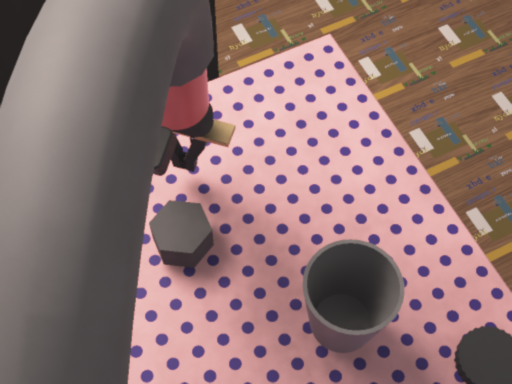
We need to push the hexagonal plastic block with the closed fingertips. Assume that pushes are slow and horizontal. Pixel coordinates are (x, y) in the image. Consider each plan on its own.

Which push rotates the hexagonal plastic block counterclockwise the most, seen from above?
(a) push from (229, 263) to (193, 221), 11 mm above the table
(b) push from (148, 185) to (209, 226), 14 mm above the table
(a)

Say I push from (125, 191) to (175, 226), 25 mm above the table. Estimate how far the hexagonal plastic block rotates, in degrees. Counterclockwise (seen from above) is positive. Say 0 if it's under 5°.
0

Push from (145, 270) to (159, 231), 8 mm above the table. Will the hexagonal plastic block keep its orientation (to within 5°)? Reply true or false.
false

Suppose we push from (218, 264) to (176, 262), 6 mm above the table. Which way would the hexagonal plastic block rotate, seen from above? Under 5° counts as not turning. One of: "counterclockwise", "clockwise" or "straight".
clockwise

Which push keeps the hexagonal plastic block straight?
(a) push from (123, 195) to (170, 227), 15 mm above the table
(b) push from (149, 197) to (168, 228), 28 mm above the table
(a)
